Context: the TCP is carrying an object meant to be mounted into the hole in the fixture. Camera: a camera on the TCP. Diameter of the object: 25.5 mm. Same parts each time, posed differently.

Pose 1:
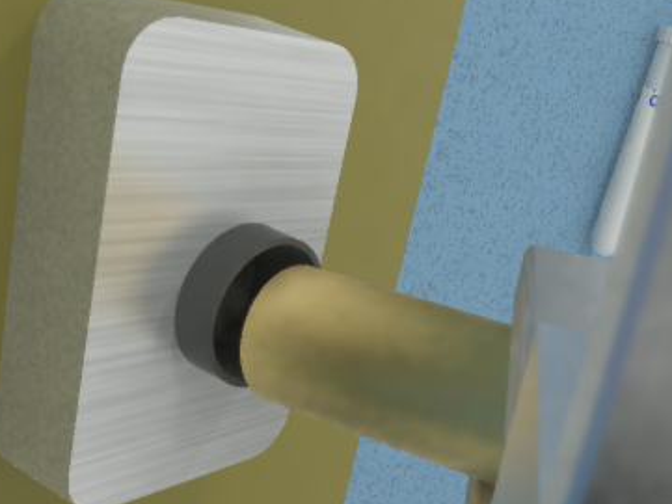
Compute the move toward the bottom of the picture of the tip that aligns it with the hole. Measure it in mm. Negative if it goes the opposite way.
-1.4

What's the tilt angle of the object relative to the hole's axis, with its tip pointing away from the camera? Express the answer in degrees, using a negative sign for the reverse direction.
+4

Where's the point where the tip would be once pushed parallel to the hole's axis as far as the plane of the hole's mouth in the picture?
x=269, y=323

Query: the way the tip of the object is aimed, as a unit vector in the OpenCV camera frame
[-0.87, -0.27, 0.41]

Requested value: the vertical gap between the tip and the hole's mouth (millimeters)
5.4 mm

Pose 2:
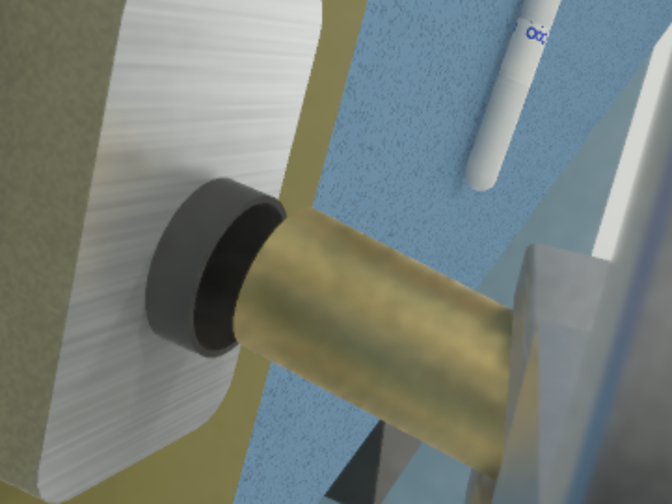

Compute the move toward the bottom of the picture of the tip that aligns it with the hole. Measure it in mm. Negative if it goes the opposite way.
+2.6

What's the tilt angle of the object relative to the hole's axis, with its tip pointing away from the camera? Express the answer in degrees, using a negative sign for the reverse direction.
-2

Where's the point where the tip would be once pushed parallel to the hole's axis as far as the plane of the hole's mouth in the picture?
x=245, y=262

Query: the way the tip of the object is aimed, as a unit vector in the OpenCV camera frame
[-0.88, -0.46, 0.09]

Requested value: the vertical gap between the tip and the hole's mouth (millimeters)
6.6 mm

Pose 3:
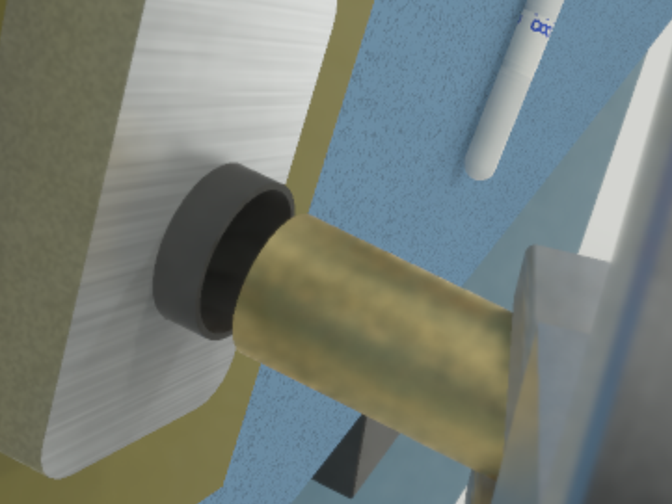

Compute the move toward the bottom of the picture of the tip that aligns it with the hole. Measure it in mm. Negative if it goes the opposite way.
-1.2

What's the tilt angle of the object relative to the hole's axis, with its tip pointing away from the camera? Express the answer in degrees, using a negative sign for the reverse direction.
0

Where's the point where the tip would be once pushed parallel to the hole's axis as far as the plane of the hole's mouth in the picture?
x=239, y=266

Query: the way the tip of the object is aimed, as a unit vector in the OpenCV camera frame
[-0.89, -0.44, 0.10]

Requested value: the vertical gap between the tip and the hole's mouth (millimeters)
7.4 mm

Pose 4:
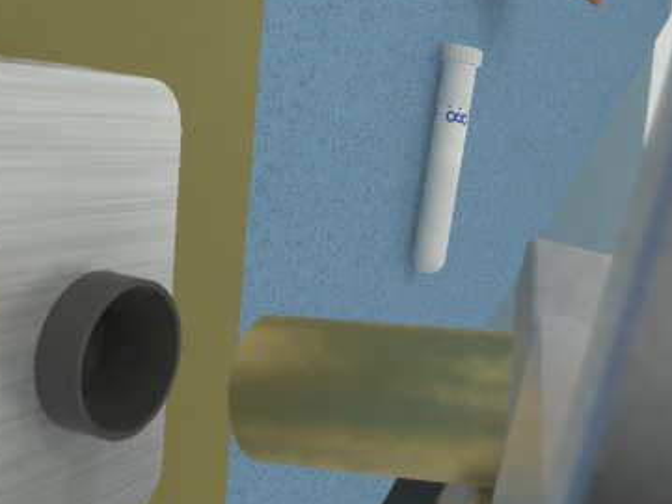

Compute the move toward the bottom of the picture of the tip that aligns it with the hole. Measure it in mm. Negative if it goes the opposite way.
+0.8

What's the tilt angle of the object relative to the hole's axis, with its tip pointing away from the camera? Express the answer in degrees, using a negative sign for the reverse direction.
+3

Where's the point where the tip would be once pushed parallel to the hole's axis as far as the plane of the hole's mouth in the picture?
x=142, y=358

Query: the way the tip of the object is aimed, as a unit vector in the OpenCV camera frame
[-0.96, -0.08, 0.25]

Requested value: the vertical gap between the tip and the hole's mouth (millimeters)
25.0 mm

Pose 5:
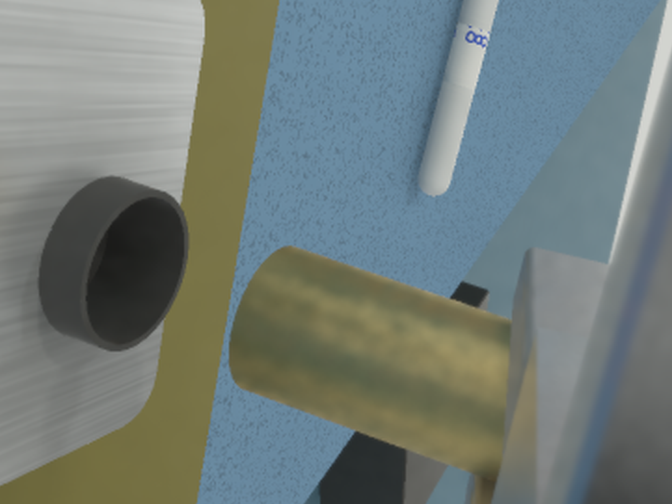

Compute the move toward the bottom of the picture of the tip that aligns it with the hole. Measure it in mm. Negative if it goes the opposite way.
0.0

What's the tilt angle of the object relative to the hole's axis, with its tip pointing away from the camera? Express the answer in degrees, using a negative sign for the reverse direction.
0

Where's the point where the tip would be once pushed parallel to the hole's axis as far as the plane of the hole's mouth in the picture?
x=138, y=271

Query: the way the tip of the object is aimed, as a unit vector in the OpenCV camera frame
[-0.93, -0.32, 0.16]

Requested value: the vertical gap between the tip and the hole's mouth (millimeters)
25.7 mm

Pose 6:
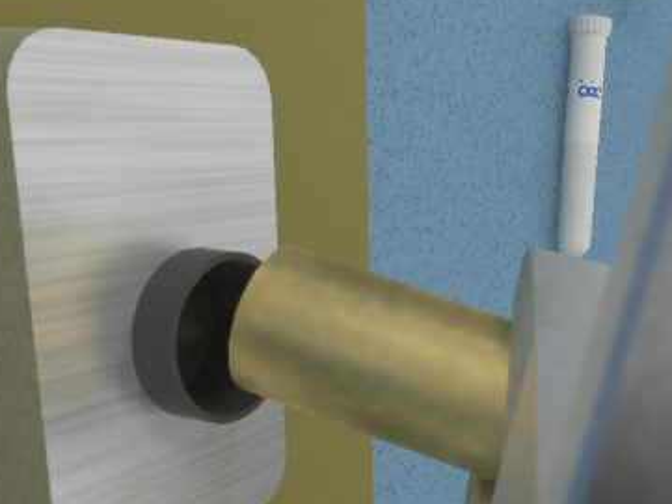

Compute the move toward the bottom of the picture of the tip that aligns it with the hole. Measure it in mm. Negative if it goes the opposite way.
+4.2

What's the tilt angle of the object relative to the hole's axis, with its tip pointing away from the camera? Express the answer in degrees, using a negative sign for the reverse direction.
-13

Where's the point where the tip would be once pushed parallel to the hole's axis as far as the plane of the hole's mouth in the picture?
x=246, y=315

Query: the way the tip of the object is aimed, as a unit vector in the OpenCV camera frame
[-0.93, -0.32, 0.16]

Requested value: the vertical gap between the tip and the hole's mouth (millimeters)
5.2 mm
